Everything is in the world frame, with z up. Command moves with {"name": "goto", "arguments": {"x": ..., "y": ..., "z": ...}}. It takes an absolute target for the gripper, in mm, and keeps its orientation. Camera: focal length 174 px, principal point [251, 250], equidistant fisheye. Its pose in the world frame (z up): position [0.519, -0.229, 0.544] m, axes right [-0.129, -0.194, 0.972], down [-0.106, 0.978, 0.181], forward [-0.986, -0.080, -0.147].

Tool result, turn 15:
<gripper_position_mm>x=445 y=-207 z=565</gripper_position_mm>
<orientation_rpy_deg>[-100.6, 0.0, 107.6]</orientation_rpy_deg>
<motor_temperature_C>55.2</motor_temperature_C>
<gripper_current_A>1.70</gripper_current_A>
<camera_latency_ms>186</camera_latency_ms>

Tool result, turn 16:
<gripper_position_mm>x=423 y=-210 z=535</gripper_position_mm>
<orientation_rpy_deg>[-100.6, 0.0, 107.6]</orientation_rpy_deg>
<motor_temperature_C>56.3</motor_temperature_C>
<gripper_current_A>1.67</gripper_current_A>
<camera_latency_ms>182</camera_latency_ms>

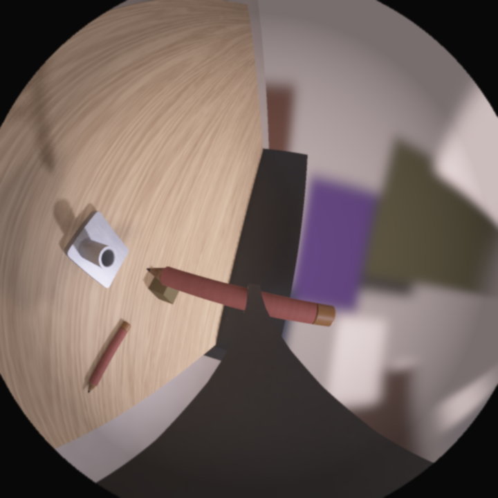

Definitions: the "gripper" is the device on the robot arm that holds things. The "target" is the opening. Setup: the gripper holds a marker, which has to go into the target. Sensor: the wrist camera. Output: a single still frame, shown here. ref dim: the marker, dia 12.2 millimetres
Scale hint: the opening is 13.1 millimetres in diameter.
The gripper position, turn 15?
x=445 y=-207 z=565

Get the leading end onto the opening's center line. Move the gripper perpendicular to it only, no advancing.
{"name": "goto", "arguments": {"x": 428, "y": -208, "z": 535}}
